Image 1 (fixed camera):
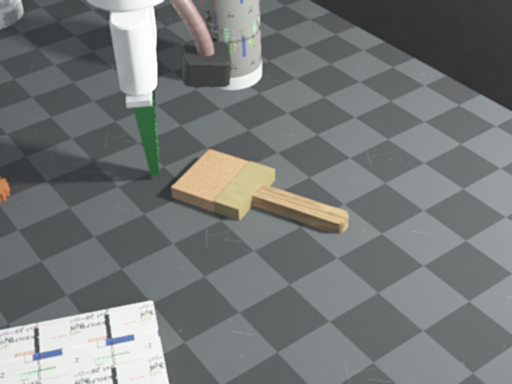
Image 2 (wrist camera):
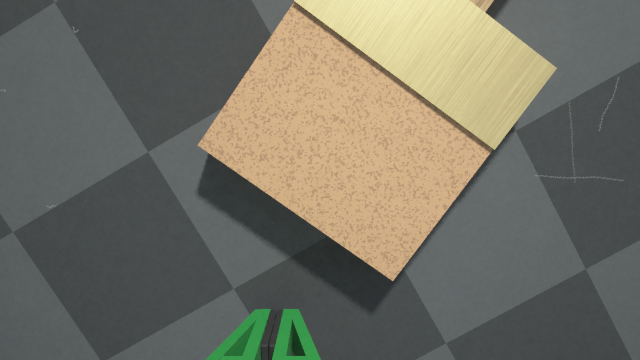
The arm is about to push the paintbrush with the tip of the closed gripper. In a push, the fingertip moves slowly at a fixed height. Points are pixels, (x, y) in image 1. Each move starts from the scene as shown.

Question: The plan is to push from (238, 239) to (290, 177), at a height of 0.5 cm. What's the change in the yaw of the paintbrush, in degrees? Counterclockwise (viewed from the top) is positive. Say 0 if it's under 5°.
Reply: 40

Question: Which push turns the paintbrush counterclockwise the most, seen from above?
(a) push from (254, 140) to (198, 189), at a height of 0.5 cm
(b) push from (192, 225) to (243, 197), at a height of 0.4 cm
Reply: (a)

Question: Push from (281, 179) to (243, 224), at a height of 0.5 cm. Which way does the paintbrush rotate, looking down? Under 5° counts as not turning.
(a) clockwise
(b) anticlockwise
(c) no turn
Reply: a

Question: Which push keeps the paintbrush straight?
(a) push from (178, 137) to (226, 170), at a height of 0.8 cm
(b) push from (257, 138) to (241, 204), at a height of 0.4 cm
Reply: (a)

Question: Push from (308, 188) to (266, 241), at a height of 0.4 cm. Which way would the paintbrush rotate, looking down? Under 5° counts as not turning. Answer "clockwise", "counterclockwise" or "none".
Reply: clockwise

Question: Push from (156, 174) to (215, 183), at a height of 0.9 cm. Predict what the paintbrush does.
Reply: It slides along with almost no turn.

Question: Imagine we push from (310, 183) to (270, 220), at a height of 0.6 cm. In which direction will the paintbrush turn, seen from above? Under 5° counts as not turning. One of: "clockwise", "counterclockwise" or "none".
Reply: clockwise

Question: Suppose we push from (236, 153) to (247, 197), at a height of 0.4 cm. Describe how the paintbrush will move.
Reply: It slides, and turns counterclockwise by about 15° (seen from above).

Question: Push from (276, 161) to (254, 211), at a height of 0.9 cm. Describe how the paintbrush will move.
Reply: It slides, and turns clockwise by about 45° (seen from above).

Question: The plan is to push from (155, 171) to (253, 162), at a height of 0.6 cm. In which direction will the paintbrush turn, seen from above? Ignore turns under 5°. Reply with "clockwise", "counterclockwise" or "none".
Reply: clockwise

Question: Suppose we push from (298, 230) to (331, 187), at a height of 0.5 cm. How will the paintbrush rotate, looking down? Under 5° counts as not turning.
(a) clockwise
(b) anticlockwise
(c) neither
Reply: b

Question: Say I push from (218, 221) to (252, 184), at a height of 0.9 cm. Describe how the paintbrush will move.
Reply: It slides along with almost no turn.
